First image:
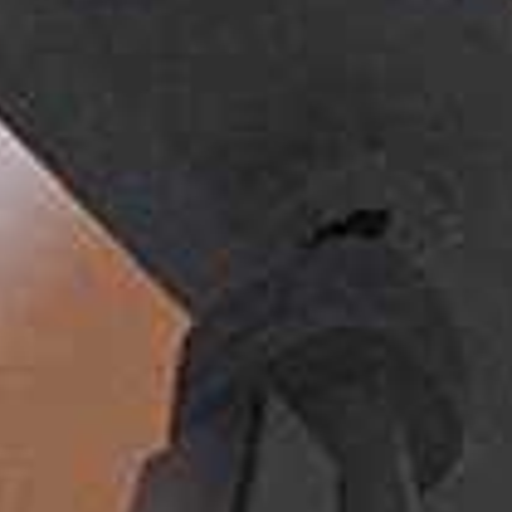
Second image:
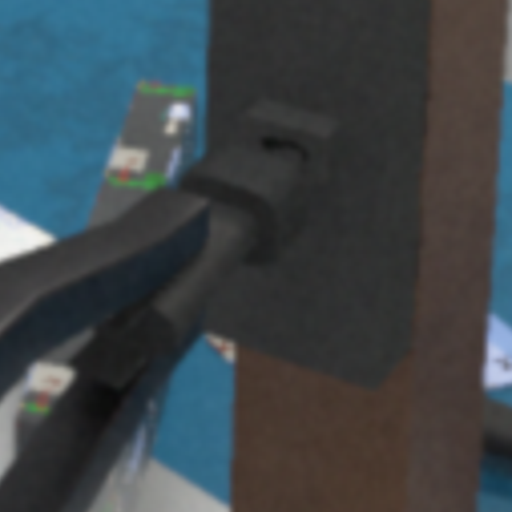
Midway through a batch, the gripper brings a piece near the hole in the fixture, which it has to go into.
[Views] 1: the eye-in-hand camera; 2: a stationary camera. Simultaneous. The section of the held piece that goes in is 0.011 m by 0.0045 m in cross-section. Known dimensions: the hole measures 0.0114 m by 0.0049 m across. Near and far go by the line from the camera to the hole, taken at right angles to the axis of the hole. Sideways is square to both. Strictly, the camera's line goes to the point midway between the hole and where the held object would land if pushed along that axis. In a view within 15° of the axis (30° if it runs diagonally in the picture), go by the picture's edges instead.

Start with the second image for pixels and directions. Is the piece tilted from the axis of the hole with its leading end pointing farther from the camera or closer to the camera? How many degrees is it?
closer, 2 degrees
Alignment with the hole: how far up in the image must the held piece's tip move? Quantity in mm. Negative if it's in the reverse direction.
+1.7
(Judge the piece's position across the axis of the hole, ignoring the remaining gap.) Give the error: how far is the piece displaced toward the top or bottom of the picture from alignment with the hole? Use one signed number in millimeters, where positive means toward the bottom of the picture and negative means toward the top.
+1.7 mm
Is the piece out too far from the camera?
No
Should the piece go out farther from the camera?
Yes
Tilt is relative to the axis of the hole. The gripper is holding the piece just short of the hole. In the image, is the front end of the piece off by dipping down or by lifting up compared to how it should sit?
up
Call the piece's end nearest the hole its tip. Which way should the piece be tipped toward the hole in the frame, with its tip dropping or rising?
dropping
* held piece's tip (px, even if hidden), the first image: [325, 256]
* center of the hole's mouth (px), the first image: [342, 244]
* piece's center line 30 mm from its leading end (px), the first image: [320, 425]
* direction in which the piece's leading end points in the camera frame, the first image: [0.02, -0.53, 0.85]
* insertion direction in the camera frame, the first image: [-0.01, -0.56, 0.83]
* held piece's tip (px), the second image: [292, 152]
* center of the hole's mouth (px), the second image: [283, 149]
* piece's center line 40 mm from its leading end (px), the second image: [211, 236]
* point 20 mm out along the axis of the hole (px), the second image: [244, 186]
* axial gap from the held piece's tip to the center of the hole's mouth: 0.2 mm
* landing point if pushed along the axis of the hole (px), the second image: [292, 152]
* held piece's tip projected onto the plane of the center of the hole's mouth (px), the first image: [325, 255]
